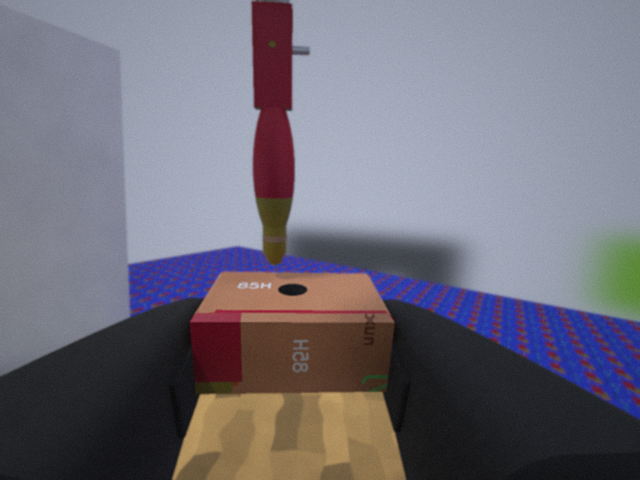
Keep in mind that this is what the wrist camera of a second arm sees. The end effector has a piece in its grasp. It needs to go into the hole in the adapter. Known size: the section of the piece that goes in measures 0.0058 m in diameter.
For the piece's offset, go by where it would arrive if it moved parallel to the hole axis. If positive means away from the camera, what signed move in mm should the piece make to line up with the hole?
-6.9 mm
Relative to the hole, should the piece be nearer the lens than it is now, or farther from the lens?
Nearer
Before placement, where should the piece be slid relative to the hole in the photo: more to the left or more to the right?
It should be slid more to the right.
